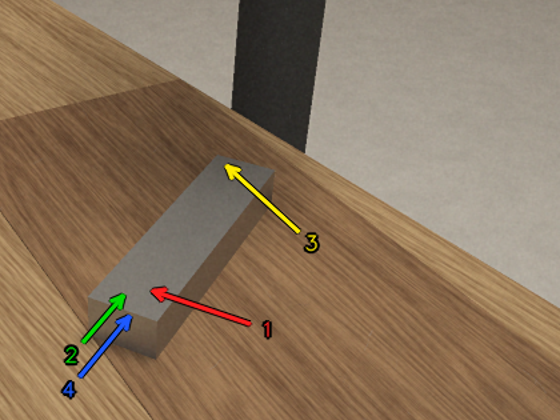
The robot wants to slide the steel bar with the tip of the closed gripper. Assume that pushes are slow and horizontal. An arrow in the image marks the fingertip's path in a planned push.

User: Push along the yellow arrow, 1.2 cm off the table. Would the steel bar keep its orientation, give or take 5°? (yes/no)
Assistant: no
